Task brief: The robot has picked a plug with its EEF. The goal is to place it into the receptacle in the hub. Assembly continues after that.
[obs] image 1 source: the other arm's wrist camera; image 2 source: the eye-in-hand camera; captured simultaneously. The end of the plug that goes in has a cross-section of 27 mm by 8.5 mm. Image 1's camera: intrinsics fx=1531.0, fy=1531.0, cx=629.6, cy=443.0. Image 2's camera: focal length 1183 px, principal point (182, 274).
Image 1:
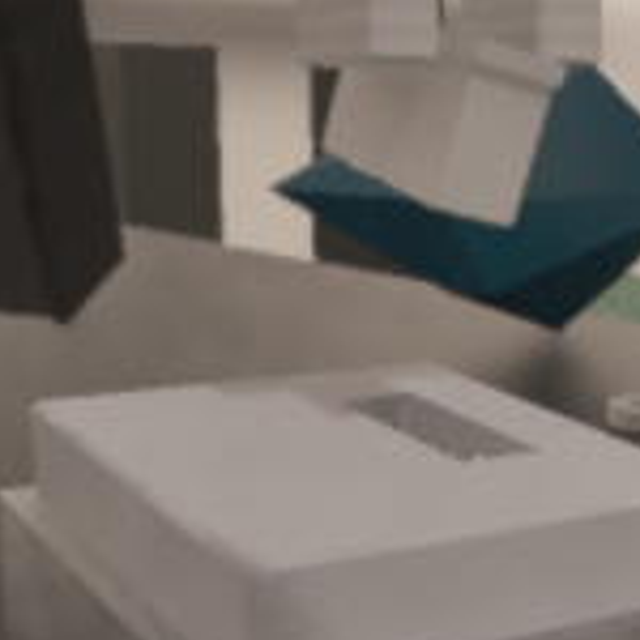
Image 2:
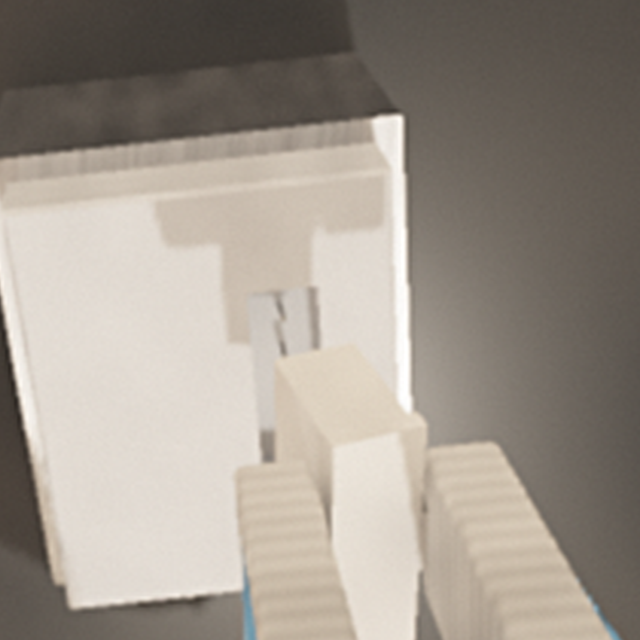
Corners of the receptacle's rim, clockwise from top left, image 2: (246, 294), (318, 286), (329, 475), (262, 482)
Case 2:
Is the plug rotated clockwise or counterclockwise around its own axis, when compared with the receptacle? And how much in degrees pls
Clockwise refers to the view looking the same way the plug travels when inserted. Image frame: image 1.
1° clockwise
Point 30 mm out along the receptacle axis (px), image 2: (324, 533)
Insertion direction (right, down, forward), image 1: [-0.03, 0.97, 0.26]
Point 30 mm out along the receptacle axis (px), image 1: (435, 118)
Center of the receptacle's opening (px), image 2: (289, 388)
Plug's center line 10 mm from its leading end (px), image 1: (439, 87)
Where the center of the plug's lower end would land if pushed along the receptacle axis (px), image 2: (286, 352)
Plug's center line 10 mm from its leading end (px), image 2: (351, 516)
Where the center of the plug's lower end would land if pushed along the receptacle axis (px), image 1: (411, 413)
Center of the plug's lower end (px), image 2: (312, 454)
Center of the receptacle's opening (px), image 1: (434, 424)
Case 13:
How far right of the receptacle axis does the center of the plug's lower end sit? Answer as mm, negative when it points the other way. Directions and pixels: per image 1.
-2.3
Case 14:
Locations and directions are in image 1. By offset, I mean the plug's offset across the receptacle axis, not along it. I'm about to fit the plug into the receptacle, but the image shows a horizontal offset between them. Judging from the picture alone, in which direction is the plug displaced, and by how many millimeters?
Left, 2.3 mm.
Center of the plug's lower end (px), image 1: (410, 186)
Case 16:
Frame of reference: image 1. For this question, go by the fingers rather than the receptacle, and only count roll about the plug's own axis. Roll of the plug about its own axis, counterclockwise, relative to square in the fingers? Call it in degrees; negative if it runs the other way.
-1
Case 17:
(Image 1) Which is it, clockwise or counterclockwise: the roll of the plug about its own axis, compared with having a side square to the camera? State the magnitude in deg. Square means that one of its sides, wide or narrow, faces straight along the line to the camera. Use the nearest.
27° counterclockwise
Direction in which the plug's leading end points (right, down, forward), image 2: [-0.29, -0.48, 0.83]
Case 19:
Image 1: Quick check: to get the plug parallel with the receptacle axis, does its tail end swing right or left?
Left
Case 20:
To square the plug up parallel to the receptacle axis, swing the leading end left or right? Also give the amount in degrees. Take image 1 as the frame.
16° right
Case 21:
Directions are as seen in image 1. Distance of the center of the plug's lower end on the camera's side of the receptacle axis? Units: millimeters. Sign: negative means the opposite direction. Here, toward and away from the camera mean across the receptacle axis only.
-4.5
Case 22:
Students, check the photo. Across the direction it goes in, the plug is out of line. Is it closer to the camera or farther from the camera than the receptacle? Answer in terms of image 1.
Farther
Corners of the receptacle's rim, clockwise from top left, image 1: (336, 400), (411, 392), (543, 451), (462, 462)
